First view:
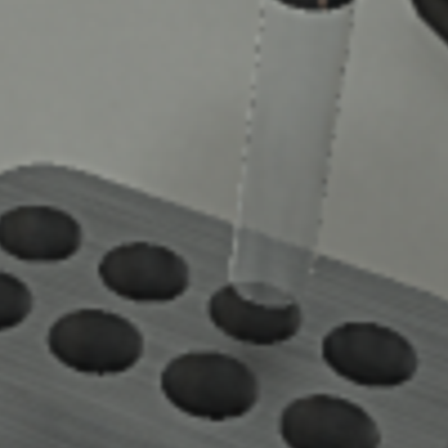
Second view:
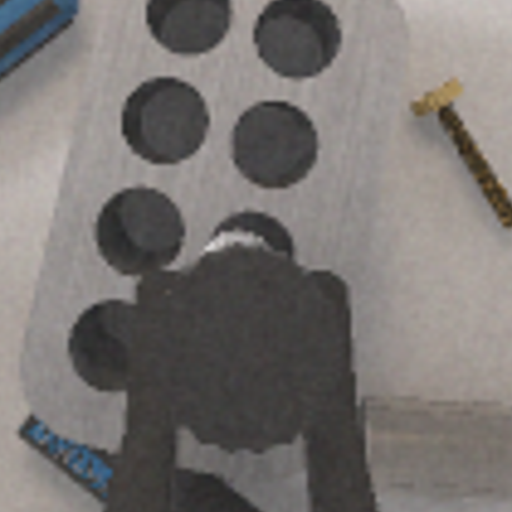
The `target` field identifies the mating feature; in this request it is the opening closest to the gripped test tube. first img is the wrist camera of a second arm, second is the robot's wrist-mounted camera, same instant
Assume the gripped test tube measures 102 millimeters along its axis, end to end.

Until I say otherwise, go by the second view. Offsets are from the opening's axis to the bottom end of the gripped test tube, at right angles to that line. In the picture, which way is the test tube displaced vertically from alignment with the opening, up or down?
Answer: Down
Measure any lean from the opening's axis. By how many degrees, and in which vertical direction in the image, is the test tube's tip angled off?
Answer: 3° down
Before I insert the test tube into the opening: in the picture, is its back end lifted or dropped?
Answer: Lifted
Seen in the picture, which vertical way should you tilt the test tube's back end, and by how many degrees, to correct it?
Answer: Down, 3°
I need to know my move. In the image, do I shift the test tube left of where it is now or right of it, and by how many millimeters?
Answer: Right of it, 2.2 mm
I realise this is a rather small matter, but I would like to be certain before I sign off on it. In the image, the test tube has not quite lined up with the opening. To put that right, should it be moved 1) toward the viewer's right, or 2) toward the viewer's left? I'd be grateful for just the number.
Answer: 1
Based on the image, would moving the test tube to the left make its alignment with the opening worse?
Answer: Yes
